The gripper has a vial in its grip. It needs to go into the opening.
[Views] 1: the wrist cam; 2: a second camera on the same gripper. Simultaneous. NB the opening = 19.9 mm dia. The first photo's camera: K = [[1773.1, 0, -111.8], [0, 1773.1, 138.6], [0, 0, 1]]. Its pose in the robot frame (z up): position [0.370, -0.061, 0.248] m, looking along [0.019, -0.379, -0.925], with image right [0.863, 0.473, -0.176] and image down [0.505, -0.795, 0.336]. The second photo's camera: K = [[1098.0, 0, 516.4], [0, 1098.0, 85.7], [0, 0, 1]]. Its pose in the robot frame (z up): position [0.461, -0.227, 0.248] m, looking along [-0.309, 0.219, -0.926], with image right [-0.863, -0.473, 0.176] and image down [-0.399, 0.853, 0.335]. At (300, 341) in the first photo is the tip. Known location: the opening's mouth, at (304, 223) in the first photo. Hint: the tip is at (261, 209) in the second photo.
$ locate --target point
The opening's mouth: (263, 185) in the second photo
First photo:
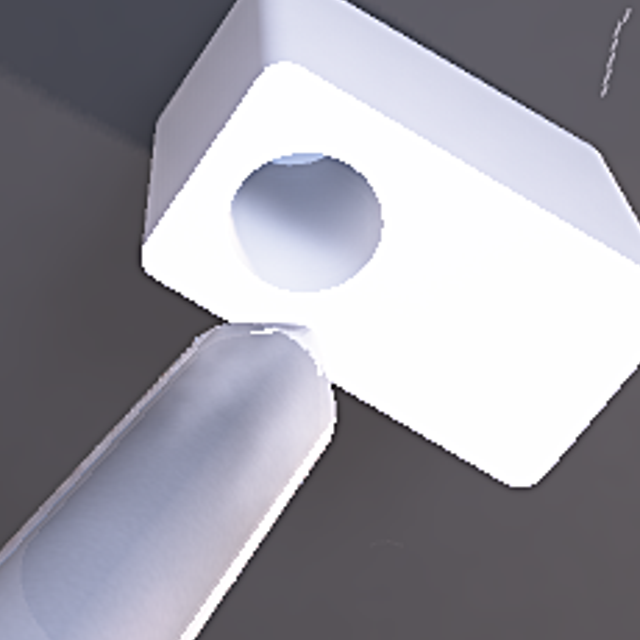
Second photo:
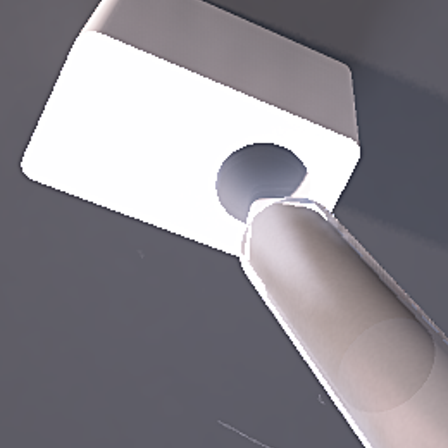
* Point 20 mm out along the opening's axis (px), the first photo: (311, 286)
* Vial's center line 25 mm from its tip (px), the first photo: (228, 431)
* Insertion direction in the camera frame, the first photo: [0.18, -0.34, 0.93]
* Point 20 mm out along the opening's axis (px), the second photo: (259, 227)
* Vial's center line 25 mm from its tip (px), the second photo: (306, 264)
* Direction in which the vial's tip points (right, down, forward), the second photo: [-0.50, -0.29, 0.81]
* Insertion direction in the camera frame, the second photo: [-0.18, -0.33, 0.93]
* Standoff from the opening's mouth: 23.5 mm
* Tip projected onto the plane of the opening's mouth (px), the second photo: (265, 160)
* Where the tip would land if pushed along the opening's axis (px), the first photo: (293, 262)
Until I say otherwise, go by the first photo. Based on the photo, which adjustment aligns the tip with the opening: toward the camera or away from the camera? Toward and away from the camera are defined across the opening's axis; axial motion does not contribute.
Toward
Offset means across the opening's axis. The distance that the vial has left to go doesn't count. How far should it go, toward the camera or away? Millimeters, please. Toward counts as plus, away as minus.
+5.4 mm
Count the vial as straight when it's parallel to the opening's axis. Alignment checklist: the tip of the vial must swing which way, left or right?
left
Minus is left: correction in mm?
1.9 mm
